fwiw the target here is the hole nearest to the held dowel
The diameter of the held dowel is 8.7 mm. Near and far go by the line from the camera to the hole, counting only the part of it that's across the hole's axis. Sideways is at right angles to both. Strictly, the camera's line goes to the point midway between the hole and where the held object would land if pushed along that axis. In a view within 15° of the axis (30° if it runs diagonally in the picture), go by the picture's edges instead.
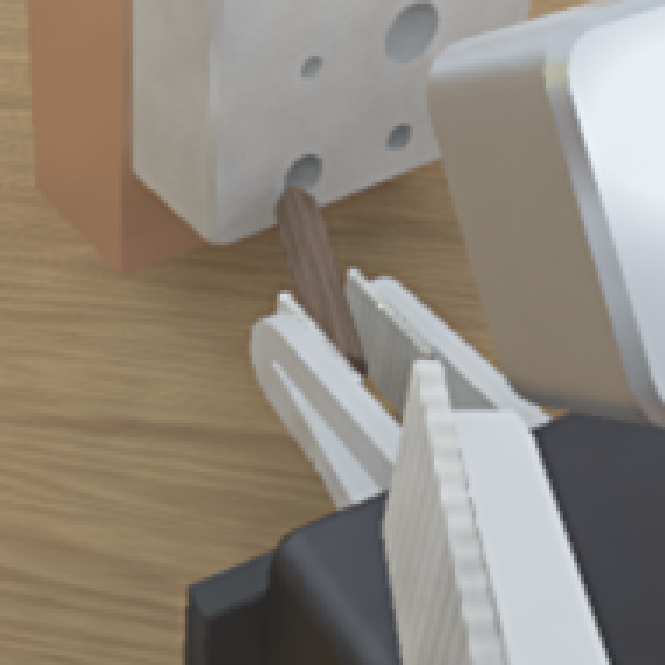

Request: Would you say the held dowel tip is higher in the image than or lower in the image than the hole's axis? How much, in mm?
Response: Lower, 3.8 mm
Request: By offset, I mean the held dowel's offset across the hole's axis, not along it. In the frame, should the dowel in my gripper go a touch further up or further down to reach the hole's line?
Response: up
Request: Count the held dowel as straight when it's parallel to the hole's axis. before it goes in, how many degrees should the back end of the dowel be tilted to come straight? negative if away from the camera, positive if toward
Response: -16.8°
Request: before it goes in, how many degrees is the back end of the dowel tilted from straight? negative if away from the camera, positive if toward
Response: +16.8°
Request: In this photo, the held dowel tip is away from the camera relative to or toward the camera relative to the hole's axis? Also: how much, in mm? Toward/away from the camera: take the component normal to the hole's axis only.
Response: Toward, 0.8 mm
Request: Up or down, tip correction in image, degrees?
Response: Down 21.6°
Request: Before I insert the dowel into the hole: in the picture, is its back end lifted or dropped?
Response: Dropped
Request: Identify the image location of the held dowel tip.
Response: [291, 191]
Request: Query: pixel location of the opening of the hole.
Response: [302, 175]
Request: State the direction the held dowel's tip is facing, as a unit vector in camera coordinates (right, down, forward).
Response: [-0.10, -0.57, 0.81]
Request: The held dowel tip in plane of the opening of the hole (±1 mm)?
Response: Yes
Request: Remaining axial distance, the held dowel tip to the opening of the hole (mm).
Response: 0.9 mm
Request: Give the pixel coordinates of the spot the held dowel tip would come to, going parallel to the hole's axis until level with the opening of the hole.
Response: [288, 189]
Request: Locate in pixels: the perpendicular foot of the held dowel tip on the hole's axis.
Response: [305, 178]
